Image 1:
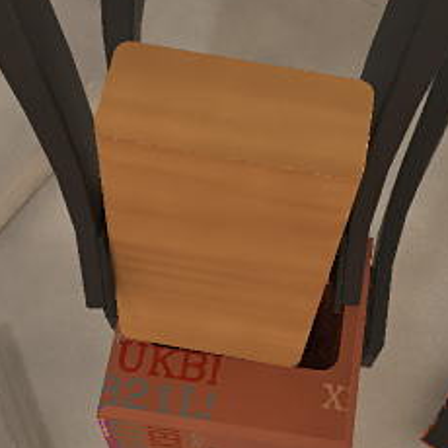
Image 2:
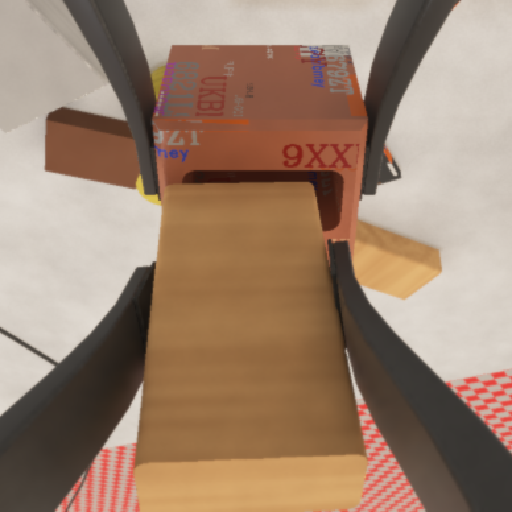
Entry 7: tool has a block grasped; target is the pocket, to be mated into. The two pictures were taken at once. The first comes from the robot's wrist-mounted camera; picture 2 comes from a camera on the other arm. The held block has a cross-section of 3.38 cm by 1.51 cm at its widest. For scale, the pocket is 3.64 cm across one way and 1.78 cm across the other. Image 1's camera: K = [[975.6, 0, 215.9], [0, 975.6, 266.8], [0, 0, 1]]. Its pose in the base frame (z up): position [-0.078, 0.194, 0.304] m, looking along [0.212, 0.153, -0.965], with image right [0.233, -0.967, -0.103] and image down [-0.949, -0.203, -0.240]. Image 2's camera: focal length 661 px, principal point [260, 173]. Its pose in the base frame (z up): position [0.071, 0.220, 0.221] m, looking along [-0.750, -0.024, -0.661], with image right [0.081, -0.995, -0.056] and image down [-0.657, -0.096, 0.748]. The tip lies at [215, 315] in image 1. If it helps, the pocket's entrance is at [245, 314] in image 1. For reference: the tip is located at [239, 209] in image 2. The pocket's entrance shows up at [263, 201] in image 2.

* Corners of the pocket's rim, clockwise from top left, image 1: [158, 259], [347, 285], [337, 373], [140, 344]
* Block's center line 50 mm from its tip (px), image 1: [229, 175]
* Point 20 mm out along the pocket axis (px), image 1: [247, 267]
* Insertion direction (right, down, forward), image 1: [0.01, 0.45, 0.89]
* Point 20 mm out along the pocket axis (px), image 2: [263, 261]
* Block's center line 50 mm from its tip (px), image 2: [247, 395]
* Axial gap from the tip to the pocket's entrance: 1.0 mm
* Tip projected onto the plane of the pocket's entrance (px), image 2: [239, 206]
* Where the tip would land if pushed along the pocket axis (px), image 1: [215, 317]
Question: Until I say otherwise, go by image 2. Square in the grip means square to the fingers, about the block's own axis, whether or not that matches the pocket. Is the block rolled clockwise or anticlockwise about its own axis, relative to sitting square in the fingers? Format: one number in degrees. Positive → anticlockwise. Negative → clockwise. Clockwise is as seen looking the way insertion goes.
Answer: -10.5
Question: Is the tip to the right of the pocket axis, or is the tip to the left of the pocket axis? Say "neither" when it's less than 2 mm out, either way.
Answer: Left
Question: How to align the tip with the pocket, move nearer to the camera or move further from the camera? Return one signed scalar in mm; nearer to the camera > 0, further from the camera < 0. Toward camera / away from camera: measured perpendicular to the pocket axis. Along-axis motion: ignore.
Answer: 1.5
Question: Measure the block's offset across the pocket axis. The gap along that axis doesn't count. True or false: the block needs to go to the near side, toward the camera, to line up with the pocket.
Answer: True
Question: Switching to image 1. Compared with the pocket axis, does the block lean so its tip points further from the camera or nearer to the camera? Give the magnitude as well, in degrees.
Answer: Further, 0.5°
